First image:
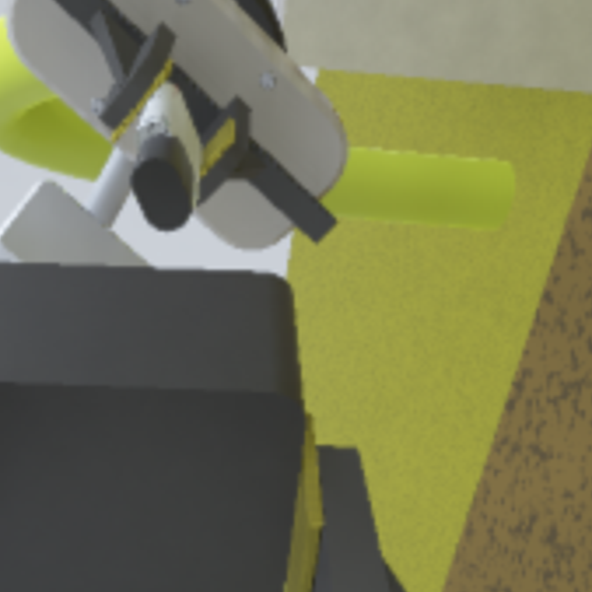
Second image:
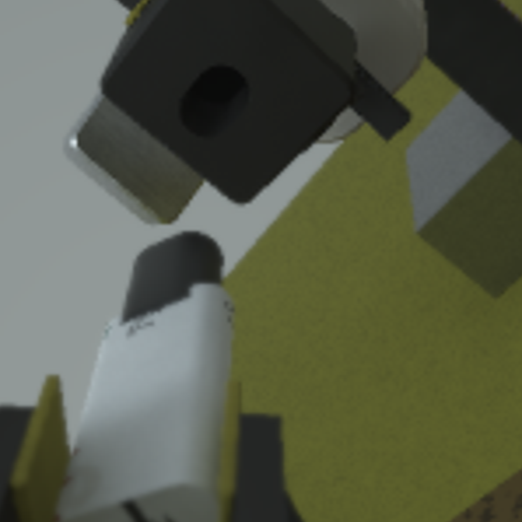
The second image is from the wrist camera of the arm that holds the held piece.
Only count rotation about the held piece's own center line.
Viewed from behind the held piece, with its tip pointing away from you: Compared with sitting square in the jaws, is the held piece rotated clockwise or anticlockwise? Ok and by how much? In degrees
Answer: 26° anticlockwise
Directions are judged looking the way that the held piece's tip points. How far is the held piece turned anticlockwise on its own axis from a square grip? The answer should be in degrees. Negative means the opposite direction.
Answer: 26
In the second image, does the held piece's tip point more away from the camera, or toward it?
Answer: away
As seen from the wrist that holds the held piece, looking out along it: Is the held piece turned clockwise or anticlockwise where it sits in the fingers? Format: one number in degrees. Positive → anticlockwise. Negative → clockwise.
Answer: 26
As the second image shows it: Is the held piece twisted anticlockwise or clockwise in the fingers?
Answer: anticlockwise
